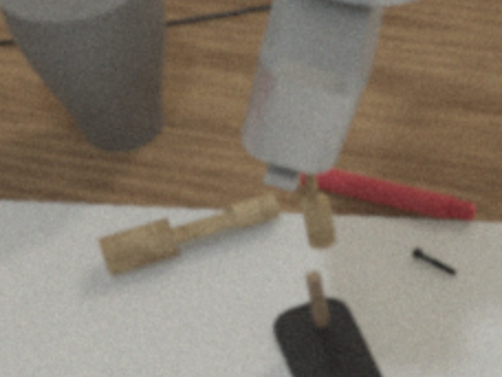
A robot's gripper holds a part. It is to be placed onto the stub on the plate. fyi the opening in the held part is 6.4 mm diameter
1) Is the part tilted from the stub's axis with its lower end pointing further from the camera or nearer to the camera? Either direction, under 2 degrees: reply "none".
nearer
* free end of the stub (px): (313, 276)
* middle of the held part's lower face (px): (322, 242)
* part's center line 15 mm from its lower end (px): (316, 208)
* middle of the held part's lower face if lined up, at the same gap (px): (308, 251)
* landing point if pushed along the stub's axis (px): (327, 266)
